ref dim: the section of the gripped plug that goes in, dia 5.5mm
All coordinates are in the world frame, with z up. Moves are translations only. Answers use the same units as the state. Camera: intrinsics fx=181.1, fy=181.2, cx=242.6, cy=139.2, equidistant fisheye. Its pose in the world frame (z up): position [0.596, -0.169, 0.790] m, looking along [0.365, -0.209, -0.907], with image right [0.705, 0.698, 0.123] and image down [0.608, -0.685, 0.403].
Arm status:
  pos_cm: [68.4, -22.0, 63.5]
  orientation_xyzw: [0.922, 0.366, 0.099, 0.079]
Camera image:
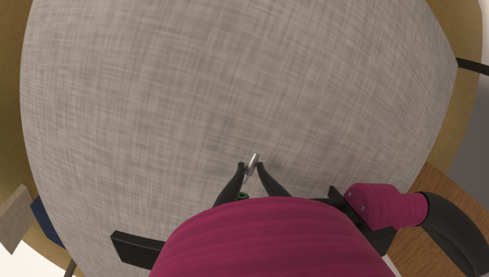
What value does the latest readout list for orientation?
[0.922, 0.366, 0.099, 0.079]
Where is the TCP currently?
[68.4, -22.0, 63.5]
